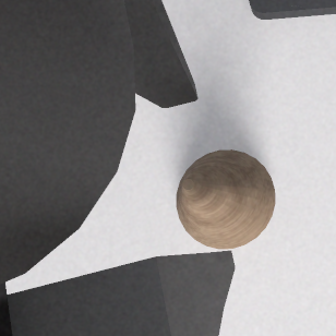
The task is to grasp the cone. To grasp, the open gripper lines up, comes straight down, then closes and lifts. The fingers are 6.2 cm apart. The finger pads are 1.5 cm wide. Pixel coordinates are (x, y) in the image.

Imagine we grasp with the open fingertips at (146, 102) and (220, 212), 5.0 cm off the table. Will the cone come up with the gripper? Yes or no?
Yes
